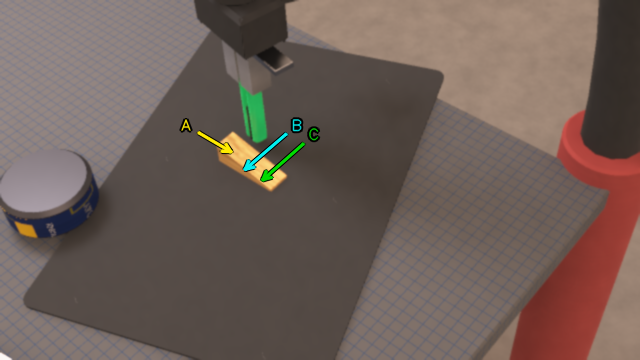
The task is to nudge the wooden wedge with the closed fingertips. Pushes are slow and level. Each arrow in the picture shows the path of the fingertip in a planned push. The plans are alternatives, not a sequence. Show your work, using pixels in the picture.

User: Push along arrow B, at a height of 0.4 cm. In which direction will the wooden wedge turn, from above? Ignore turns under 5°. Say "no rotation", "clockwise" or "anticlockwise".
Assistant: Center of mass: (245, 159)
Path: (286, 134) to (245, 169)
Looking along the push, its line passes 0.6 cm left of the center of mass.
Pushing on the left turns it clockwise.
Answer: clockwise

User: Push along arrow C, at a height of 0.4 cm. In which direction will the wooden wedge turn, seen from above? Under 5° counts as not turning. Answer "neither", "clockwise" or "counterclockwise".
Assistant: Center of mass: (245, 159)
Path: (303, 144) to (262, 179)
Looking along the push, its line passes 2.8 cm left of the center of mass.
Pushing on the left turns it clockwise.
Answer: clockwise
